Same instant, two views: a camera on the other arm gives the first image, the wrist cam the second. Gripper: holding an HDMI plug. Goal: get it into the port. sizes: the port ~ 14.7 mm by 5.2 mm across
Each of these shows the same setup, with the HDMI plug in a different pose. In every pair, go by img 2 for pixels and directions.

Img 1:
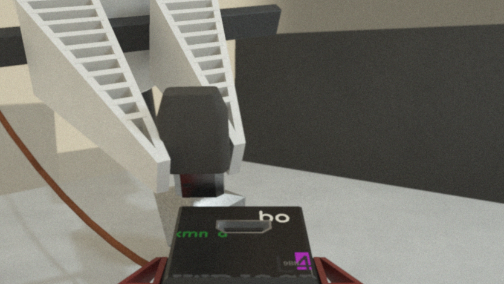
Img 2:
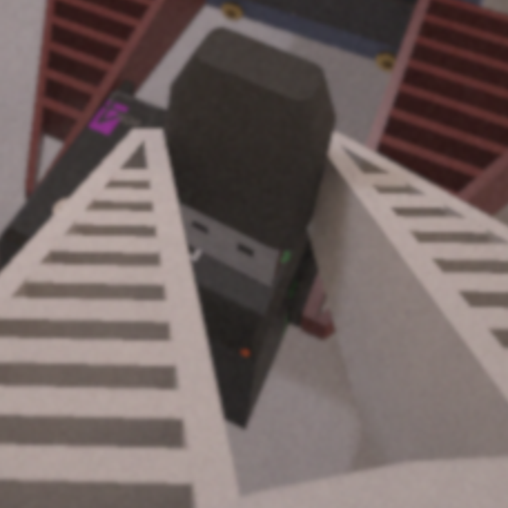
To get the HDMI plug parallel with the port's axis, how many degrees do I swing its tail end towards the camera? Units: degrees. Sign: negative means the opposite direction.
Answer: 0
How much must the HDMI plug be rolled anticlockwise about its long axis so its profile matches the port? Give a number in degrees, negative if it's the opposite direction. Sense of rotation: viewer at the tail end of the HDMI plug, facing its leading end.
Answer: 2
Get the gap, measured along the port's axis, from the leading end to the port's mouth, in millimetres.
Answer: 7.6 mm

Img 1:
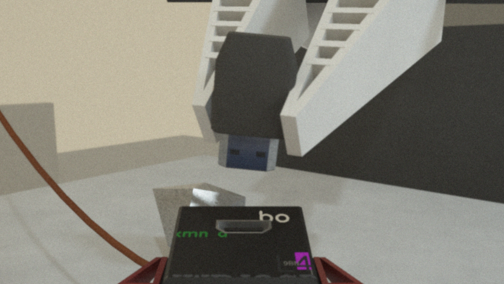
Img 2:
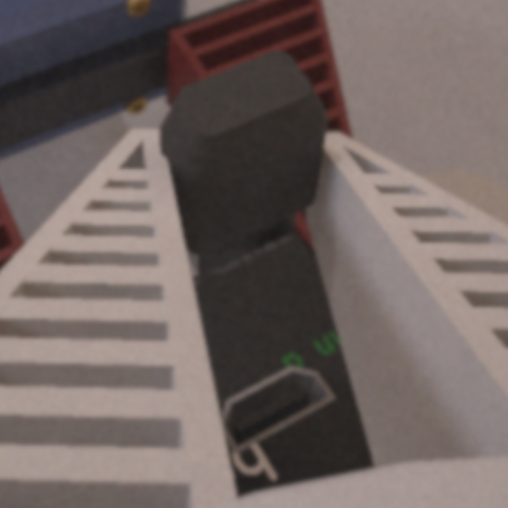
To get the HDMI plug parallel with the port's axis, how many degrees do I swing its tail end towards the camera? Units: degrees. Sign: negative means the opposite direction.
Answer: -9
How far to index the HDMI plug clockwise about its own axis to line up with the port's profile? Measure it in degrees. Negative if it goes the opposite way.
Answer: -3
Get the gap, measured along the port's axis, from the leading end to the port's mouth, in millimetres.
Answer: 24.2 mm

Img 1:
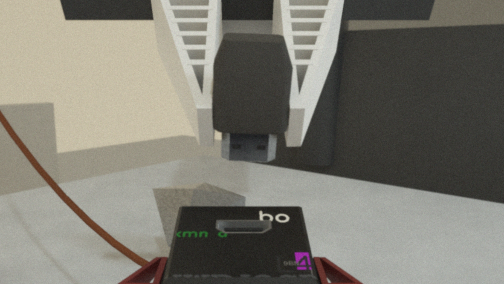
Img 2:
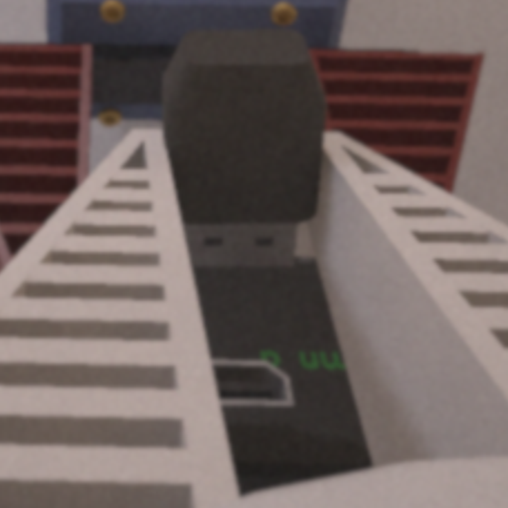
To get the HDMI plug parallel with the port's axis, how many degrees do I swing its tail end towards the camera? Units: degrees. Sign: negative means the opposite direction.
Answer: 2
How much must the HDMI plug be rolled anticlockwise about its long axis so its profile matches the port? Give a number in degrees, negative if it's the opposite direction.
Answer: 0
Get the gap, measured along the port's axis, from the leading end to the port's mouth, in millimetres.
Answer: 22.8 mm

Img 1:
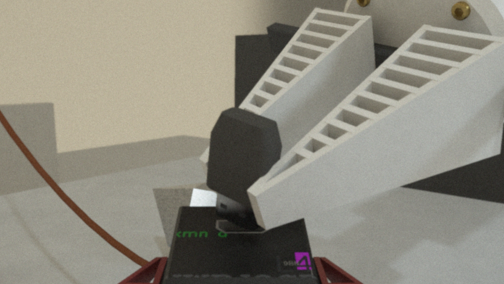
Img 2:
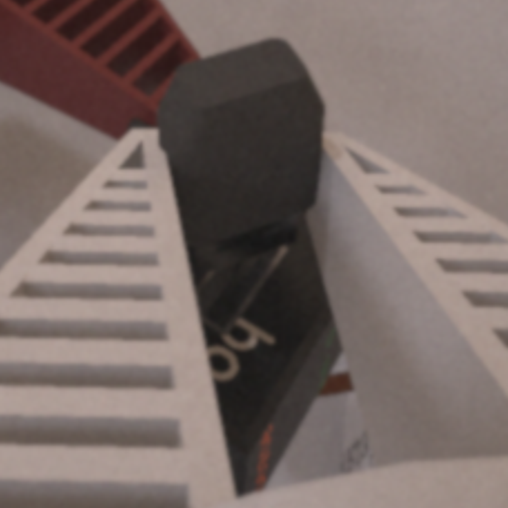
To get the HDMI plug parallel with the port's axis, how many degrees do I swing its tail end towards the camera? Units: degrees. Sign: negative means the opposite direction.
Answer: -6
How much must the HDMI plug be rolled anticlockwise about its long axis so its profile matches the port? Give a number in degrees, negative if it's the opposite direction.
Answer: 35
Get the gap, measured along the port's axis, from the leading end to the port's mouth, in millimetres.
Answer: 3.0 mm
